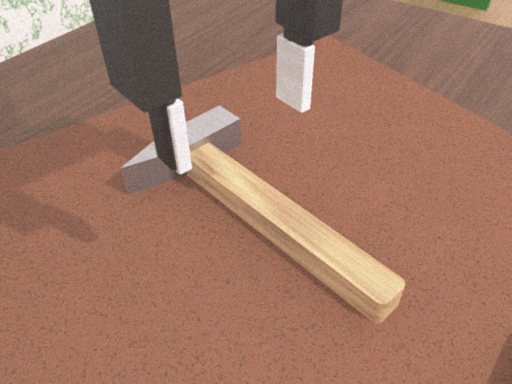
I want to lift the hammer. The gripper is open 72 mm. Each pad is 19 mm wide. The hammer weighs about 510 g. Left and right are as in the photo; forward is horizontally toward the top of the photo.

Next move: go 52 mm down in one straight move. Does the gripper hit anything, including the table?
No
